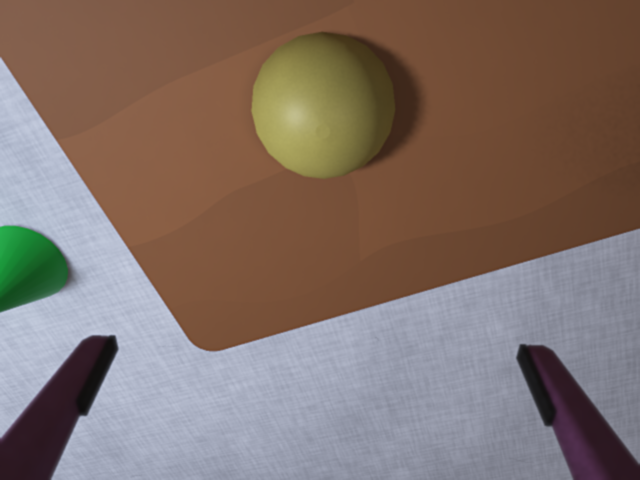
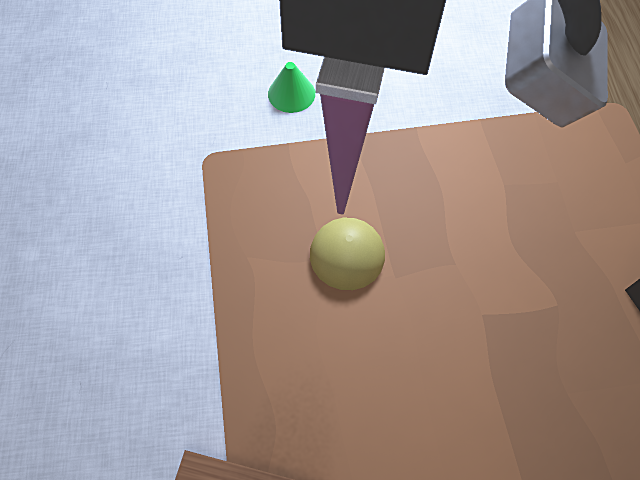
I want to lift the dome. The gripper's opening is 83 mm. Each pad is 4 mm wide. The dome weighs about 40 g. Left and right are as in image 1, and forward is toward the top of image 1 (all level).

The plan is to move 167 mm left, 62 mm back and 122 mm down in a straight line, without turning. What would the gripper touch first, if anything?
Nothing
